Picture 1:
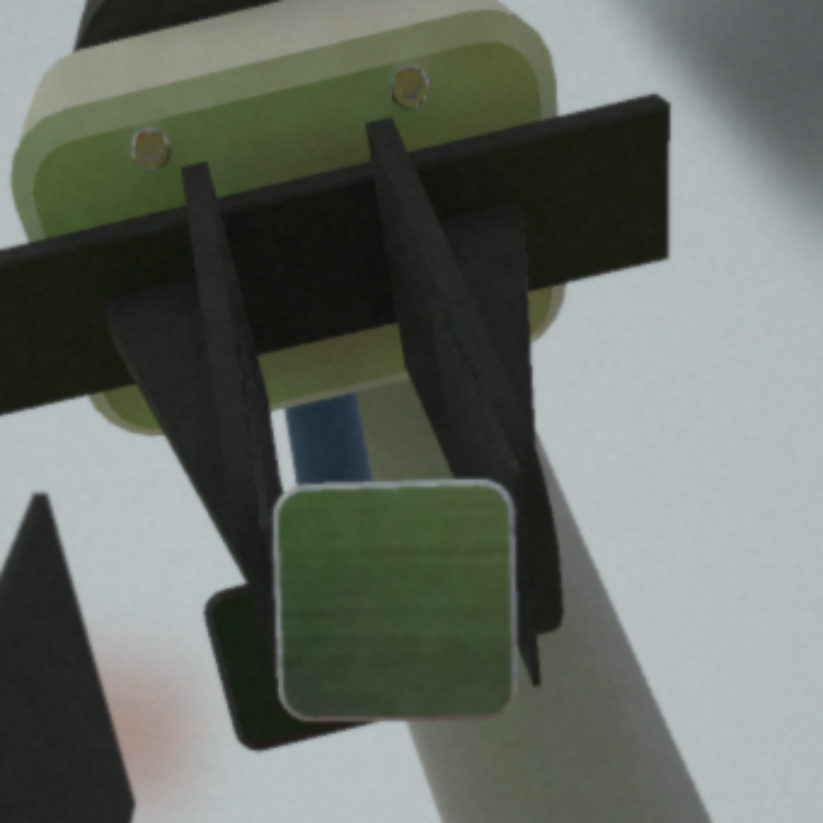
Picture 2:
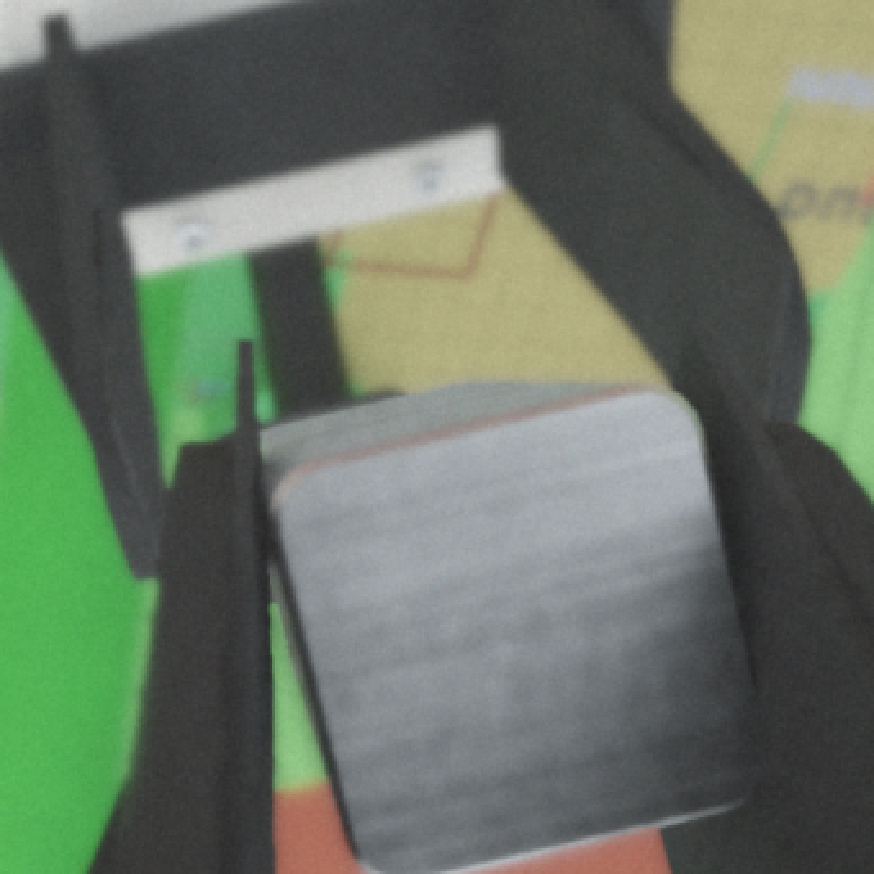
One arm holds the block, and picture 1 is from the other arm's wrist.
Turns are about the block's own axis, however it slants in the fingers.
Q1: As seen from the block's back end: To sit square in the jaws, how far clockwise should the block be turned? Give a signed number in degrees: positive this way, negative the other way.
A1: 11
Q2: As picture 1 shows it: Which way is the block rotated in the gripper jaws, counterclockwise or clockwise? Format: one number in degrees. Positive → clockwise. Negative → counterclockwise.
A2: 11
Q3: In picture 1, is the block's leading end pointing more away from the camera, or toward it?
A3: toward
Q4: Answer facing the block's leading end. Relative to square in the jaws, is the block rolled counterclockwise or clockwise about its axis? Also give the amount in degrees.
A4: 11° clockwise
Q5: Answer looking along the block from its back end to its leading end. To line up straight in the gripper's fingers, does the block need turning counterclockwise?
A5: no
